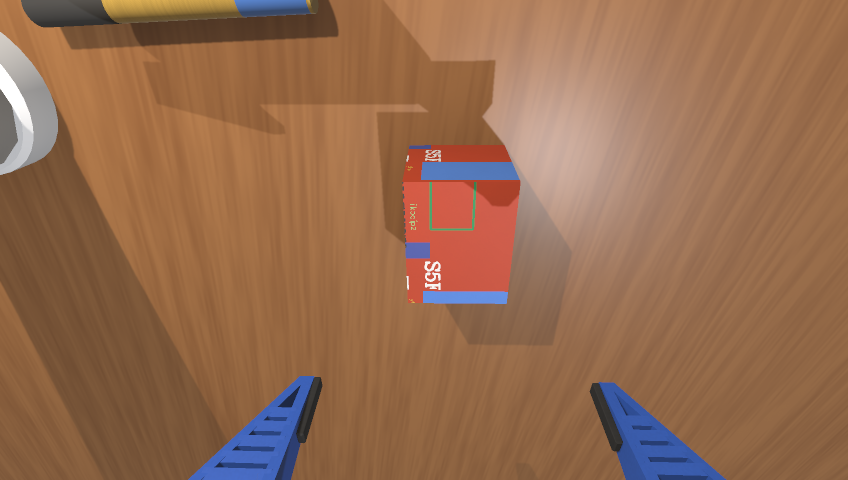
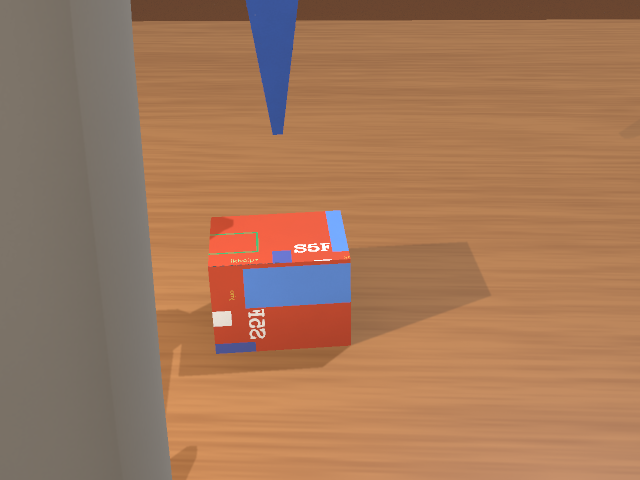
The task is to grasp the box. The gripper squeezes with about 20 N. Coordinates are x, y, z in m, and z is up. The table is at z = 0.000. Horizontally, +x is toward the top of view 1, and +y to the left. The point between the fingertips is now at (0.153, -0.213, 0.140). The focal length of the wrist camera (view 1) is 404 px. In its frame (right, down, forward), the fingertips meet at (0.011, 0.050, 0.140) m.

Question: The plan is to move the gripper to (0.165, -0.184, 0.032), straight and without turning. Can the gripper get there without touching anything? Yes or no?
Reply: No
